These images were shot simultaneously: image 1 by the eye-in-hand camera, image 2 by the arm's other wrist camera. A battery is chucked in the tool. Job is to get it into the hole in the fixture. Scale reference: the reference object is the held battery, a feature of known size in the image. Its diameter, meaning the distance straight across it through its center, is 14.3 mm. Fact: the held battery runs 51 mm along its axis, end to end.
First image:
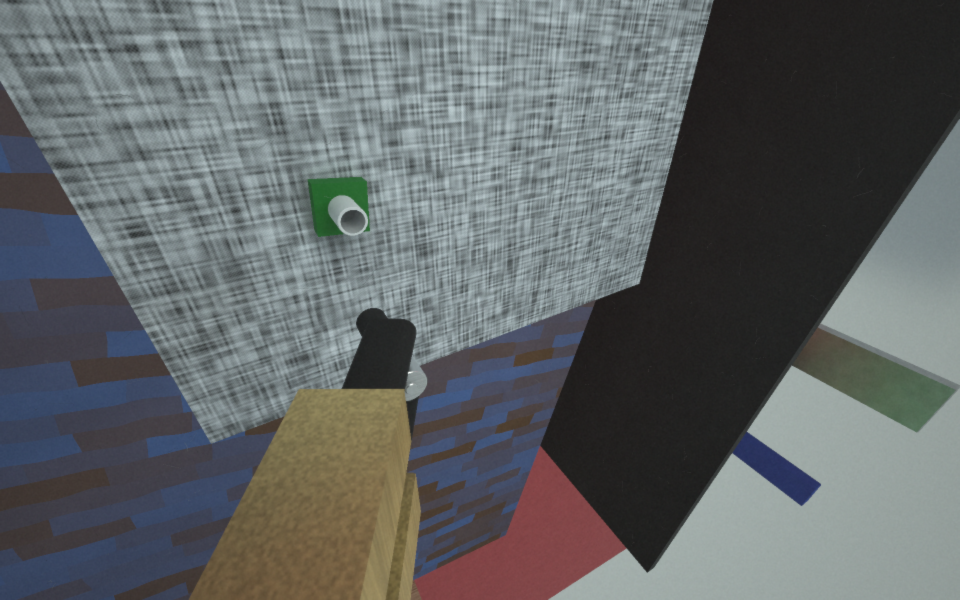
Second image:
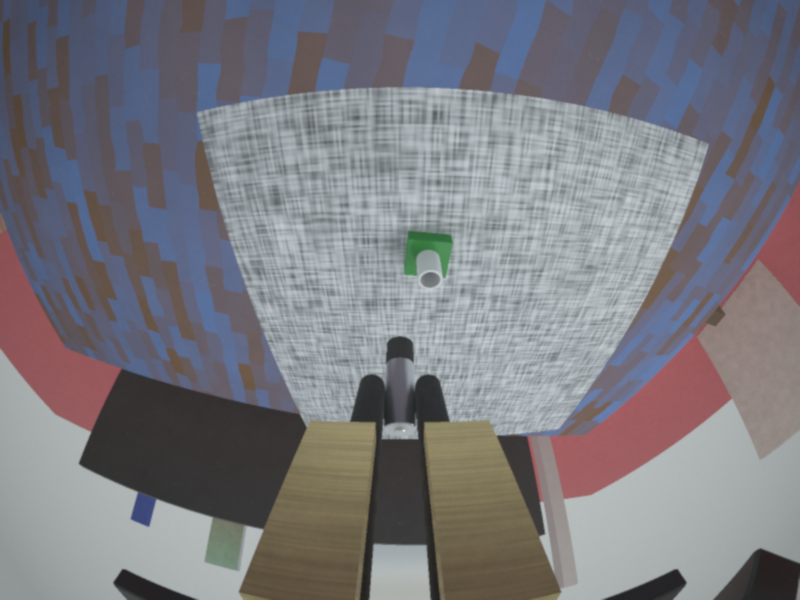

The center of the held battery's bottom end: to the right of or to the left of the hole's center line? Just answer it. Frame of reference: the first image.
left
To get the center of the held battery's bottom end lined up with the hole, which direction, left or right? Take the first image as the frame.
right
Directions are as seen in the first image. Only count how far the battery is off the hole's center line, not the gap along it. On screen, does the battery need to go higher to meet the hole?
Yes
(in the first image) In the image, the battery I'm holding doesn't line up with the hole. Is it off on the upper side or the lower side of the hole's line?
lower
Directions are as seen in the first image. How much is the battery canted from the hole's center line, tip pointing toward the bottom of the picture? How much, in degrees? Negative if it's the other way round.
0
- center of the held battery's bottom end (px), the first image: (370, 320)
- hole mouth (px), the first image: (353, 221)
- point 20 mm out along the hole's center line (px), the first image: (362, 233)
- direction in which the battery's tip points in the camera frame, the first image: [-0.50, -0.46, 0.73]
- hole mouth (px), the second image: (430, 280)
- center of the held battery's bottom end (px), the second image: (400, 344)
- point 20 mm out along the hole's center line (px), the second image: (432, 298)
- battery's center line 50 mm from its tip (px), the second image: (399, 429)
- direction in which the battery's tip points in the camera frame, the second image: [0.00, -0.67, 0.74]
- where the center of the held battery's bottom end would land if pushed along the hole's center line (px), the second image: (400, 262)
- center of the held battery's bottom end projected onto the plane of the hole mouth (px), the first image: (334, 260)
